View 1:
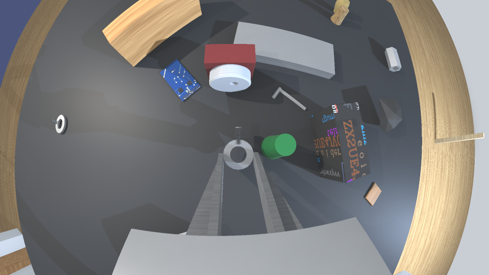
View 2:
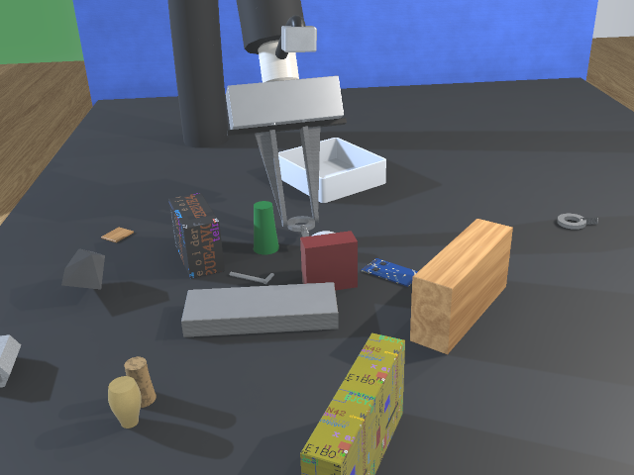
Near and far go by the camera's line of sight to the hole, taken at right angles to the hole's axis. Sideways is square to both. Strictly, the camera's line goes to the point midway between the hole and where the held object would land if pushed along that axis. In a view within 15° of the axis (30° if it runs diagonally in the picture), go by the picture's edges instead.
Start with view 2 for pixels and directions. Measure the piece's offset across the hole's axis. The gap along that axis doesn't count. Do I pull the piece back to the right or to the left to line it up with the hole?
right
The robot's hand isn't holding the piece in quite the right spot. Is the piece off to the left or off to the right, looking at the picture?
It's off to the left.
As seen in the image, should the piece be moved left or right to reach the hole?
Right
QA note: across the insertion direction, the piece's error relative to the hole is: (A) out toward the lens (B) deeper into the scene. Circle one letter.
B
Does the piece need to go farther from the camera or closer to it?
Closer to the camera, by 6.1 mm.
